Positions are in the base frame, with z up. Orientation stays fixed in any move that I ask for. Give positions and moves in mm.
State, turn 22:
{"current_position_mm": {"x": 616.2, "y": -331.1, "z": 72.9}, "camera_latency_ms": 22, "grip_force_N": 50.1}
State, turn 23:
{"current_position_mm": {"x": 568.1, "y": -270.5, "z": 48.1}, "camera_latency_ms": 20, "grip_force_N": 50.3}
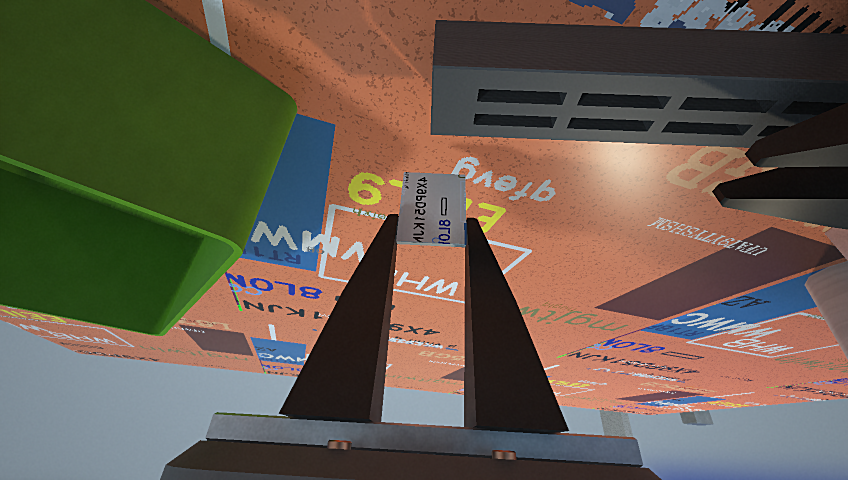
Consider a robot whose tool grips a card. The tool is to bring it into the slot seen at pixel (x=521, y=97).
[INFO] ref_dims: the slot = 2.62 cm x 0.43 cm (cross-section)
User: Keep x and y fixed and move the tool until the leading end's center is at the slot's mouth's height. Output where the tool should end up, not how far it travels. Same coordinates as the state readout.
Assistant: {"x": 568.1, "y": -270.5, "z": 47.9}

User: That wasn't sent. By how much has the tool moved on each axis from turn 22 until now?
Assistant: {"x": -48.1, "y": 60.6, "z": -24.8}

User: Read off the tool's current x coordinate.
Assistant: 568.1

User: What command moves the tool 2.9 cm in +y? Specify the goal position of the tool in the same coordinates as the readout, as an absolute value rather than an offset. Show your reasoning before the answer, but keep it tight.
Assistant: Now at {"x": 568.1, "y": -270.5, "z": 48.1}
Move by {"x": 0.0, "y": 29.0, "z": 0.0}
x: 568.1 + 0.0 = 568.1
y: -270.5 + 29.0 = -241.5
z: 48.1 + 0.0 = 48.1
So: {"x": 568.1, "y": -241.5, "z": 48.1}
